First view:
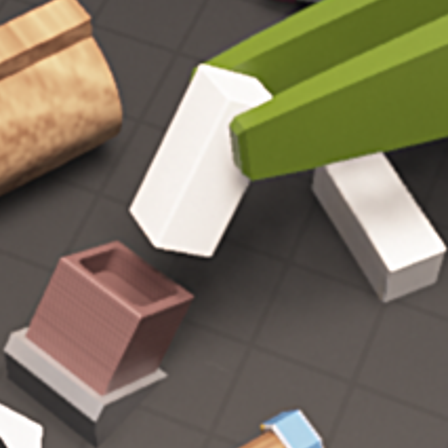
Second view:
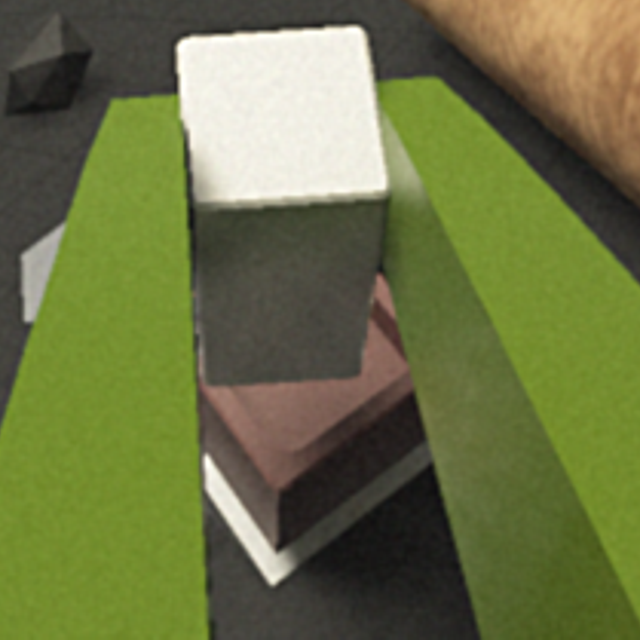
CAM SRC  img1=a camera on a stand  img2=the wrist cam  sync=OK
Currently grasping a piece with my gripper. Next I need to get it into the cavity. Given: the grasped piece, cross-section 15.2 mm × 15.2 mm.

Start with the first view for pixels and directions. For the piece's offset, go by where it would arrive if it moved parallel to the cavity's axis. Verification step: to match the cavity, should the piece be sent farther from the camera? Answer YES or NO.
YES
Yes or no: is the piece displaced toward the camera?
Yes
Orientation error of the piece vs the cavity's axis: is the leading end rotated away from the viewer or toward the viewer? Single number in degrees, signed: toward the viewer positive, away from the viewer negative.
0.5
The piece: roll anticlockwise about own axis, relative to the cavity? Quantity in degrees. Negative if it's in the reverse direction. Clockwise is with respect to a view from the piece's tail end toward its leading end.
-31.4
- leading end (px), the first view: (169, 234)
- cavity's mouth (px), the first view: (128, 276)
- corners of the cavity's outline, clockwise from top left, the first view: (74, 260), (119, 246), (182, 292), (139, 308)
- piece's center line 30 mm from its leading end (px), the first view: (227, 118)
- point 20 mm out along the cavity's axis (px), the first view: (164, 202)
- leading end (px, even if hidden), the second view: (274, 308)
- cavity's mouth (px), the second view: (299, 336)
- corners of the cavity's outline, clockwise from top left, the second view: (176, 316), (314, 222), (425, 356), (282, 462)
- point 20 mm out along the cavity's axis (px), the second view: (303, 253)
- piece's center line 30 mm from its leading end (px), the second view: (279, 159)
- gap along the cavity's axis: 14 mm
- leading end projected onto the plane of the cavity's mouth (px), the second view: (273, 363)
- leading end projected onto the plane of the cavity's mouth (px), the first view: (144, 286)
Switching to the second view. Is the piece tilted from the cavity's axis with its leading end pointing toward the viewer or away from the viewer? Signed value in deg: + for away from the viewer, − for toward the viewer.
0.5
